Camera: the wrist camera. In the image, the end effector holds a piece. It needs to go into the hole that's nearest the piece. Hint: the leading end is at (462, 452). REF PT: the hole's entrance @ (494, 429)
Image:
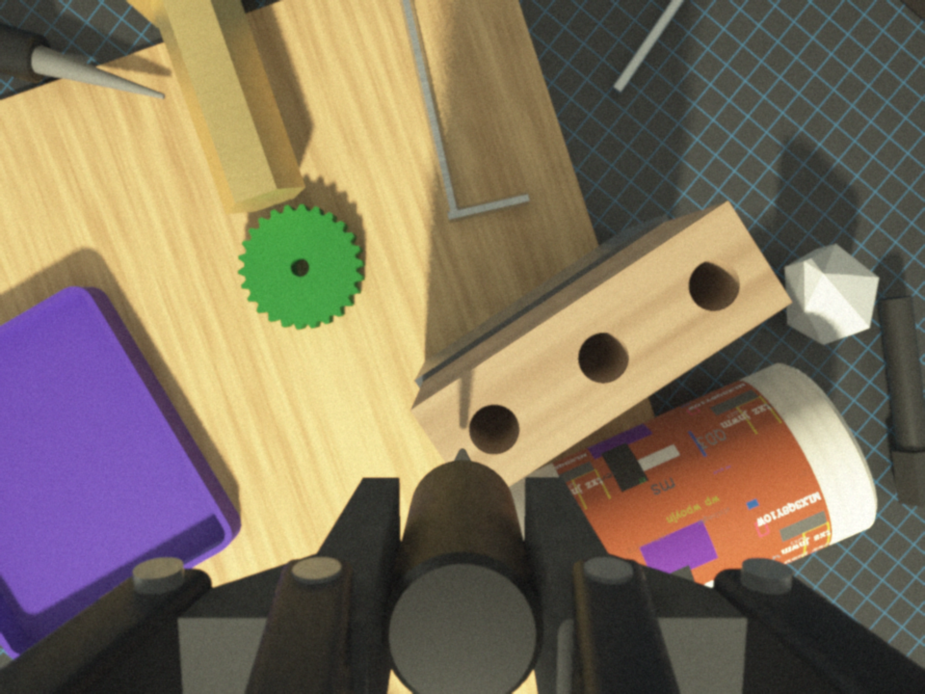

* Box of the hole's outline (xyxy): [468, 404, 519, 454]
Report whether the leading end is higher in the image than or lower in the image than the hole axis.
Lower
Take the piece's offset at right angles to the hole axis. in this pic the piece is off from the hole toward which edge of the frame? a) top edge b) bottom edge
b
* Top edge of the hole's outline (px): (494, 404)
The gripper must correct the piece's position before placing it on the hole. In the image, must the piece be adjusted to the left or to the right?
To the right
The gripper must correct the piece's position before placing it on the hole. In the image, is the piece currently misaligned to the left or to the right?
To the left
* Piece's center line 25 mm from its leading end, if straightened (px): (462, 478)
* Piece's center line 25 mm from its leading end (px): (462, 478)
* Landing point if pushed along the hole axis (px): (462, 448)
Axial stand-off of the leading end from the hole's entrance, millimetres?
Unclear from nearly end-on: roughly 0 to 7 mm. A side view would settle it.
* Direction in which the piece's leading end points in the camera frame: [0.00, -0.07, 1.00]
